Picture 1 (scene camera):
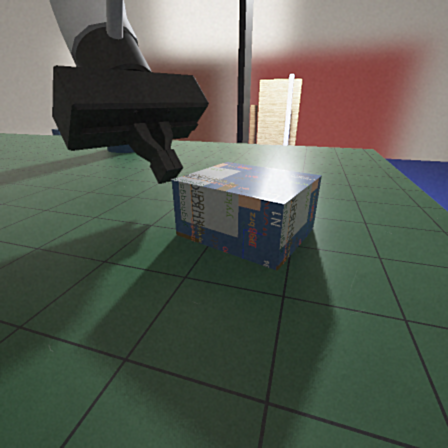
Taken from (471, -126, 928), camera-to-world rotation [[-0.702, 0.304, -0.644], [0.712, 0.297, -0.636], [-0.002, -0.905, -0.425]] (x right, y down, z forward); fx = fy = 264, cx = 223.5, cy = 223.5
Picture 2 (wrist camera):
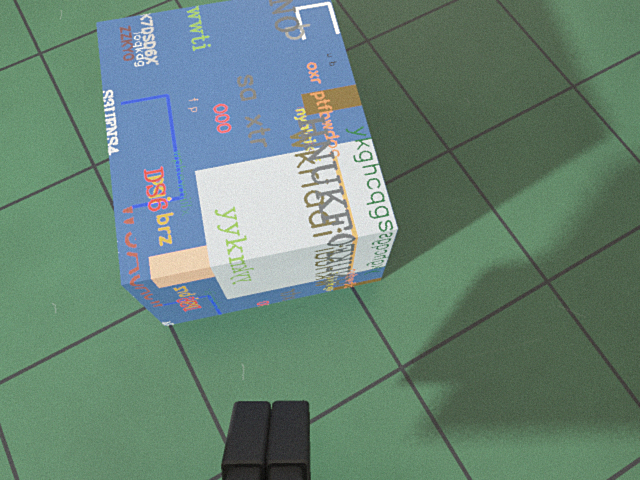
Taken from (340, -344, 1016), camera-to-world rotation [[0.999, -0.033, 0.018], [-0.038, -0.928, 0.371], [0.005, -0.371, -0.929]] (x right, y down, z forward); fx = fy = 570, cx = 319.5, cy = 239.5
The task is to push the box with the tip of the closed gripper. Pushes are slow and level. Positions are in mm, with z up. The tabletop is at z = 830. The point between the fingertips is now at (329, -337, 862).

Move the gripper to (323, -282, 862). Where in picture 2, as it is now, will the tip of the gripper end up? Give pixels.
(249, 239)

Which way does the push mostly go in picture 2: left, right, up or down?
up

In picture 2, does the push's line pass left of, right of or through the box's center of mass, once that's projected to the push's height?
Through it

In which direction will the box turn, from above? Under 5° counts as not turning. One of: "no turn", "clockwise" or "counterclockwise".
no turn

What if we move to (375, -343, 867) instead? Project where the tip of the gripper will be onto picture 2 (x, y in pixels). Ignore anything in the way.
(460, 456)

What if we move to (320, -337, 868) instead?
(232, 441)

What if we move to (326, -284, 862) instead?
(261, 247)

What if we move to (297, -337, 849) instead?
(161, 447)

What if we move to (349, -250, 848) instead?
(334, 163)

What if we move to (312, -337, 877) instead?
(193, 441)
